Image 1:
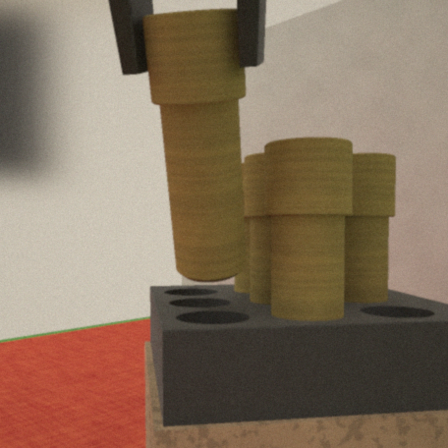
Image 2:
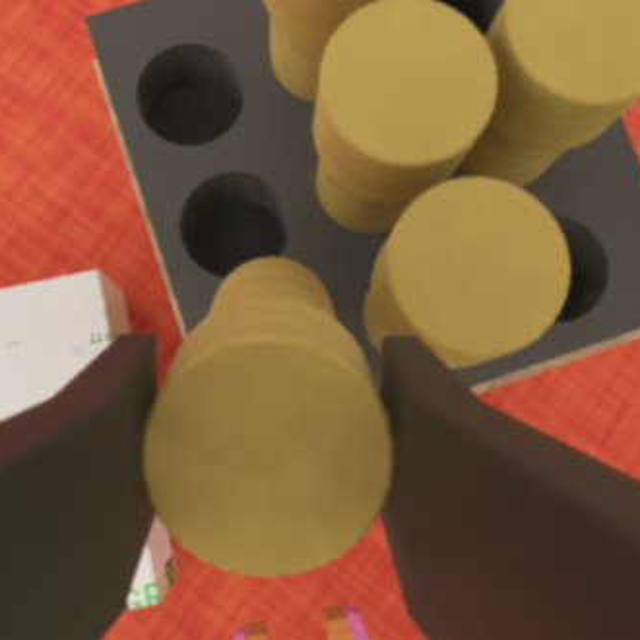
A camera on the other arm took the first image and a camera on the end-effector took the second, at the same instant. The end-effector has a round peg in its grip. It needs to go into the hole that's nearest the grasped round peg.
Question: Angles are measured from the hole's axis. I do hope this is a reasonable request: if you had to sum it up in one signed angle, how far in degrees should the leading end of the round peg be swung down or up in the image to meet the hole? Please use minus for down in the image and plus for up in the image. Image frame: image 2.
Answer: -19°

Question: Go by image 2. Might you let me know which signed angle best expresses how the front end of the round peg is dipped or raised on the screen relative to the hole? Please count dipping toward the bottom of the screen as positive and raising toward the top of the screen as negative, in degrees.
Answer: -19°

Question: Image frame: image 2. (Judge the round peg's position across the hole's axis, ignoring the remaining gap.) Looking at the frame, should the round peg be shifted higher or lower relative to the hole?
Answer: Lower

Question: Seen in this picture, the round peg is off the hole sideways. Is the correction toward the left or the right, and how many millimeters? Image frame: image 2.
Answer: Toward the right, 2 mm

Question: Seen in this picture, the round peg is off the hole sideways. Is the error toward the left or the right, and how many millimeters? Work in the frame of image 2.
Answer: Toward the left, 2 mm

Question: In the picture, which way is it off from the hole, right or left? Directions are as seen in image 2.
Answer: left
